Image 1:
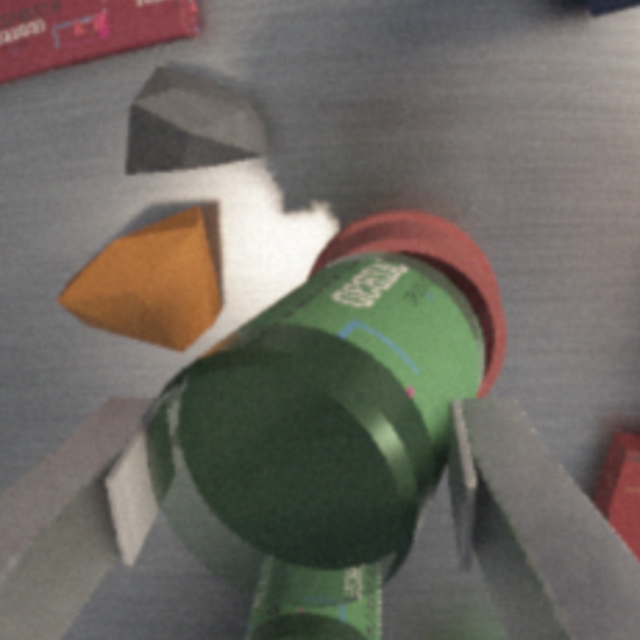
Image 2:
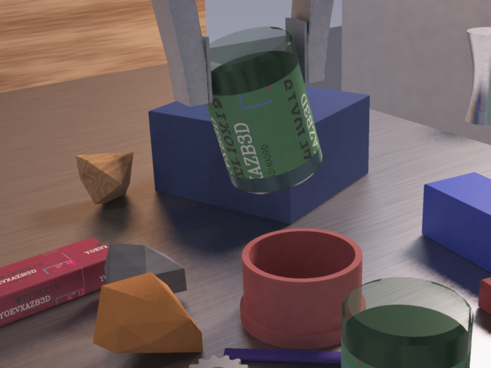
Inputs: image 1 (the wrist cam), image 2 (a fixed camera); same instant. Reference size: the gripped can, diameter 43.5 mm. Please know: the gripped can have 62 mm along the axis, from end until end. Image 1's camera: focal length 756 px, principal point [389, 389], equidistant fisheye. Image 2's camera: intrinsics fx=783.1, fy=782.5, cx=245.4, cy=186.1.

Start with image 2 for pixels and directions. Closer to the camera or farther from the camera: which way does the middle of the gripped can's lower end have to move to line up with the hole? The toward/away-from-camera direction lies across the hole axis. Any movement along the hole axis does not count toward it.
Closer
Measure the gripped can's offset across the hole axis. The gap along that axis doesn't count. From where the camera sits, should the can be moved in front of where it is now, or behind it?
in front
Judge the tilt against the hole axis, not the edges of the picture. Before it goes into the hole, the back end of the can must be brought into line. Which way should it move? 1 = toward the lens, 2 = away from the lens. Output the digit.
2
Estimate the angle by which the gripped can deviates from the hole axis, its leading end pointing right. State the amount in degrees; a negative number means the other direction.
13
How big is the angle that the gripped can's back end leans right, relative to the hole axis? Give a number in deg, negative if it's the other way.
-13
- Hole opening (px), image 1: [402, 342]
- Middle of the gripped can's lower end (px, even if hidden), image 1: [385, 348]
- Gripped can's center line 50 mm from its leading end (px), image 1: [299, 456]
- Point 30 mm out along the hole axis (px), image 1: [404, 386]
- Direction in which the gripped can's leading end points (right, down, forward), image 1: [0.26, -0.38, 0.88]
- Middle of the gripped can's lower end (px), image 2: [277, 170]
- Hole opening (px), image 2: [301, 253]
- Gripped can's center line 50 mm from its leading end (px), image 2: [248, 72]
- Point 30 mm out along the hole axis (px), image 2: [300, 194]
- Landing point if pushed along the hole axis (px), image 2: [279, 246]
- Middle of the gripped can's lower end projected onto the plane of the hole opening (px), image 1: [385, 297]
